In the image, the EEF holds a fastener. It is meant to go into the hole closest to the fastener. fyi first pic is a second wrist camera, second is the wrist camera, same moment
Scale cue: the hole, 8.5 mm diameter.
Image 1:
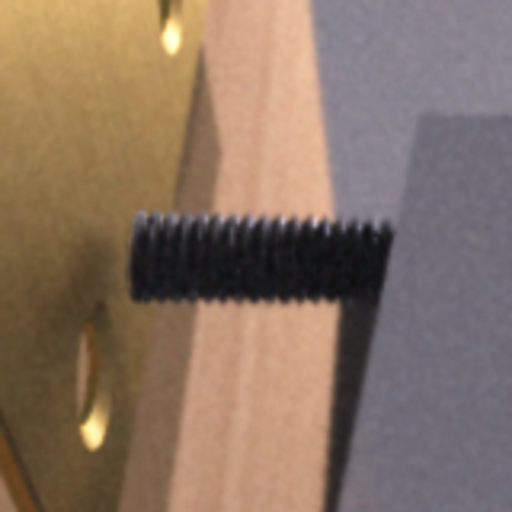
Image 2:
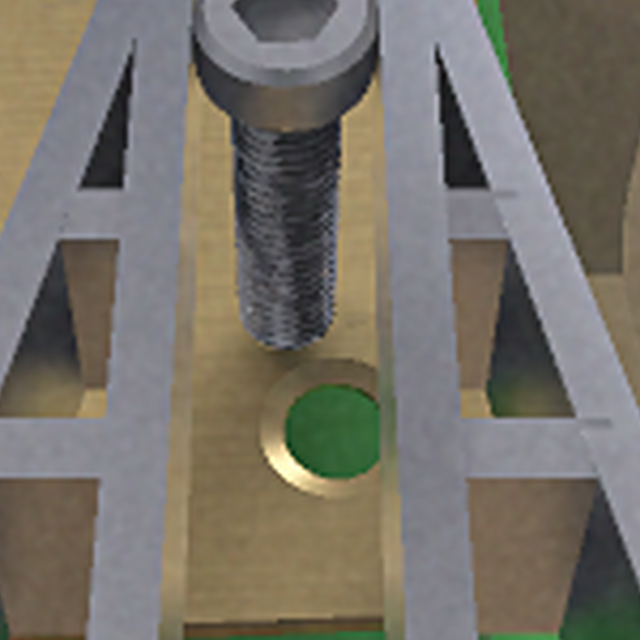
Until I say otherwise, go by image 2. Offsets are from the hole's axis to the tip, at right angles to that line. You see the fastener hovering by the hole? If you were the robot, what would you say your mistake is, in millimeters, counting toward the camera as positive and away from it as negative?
-9.0 mm
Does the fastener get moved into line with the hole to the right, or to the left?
right
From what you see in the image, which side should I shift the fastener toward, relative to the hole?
The right
